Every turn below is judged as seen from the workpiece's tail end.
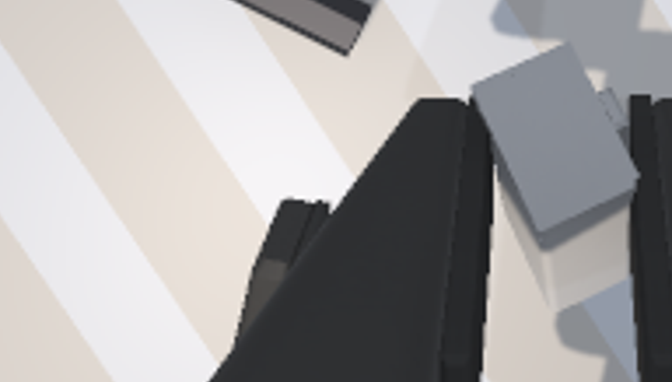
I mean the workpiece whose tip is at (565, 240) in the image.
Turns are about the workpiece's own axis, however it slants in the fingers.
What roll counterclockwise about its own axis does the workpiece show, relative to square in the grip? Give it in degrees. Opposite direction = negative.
25
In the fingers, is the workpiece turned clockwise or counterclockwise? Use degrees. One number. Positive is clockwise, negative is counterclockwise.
-25
